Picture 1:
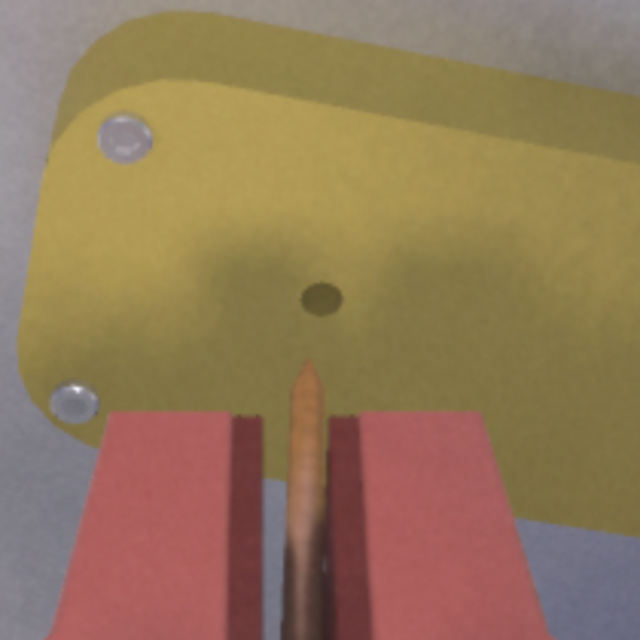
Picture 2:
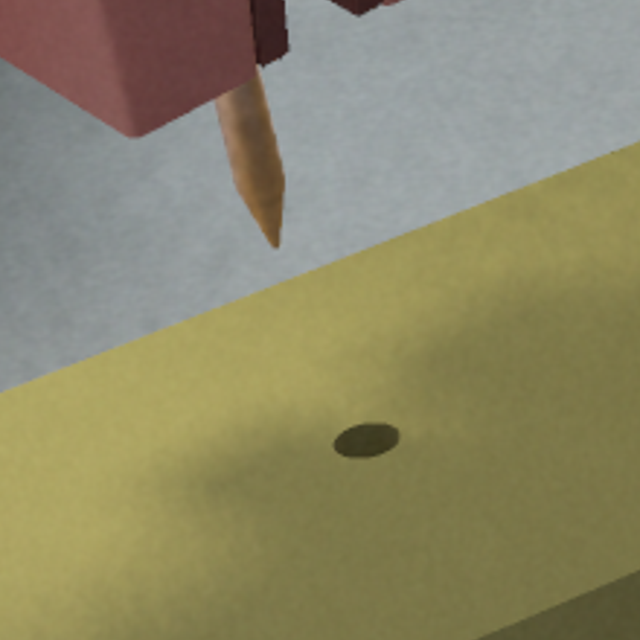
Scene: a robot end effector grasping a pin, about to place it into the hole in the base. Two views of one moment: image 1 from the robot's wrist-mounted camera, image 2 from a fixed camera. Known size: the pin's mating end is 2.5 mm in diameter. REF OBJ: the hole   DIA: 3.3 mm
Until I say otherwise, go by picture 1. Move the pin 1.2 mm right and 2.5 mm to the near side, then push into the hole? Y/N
No. That move goes the wrong way. Swing the pin's back end 2 deg right, pivoting on its leading end. Move the pin 1.2 mm right and 2.5 mm to the far side. Then guide it straight in.
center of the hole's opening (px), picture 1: (321, 299)
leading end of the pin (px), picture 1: (308, 359)
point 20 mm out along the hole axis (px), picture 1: (331, 471)
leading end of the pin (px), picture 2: (276, 247)
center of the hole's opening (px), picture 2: (366, 440)
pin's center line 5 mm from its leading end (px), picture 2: (254, 157)
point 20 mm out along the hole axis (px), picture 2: (296, 79)
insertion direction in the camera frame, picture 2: [0.11, 0.81, 0.57]
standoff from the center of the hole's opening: 10.8 mm
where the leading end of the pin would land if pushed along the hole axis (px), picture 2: (314, 437)
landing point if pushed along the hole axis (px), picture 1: (304, 274)
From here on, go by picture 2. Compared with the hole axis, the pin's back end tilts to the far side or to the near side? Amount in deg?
2 deg to the near side
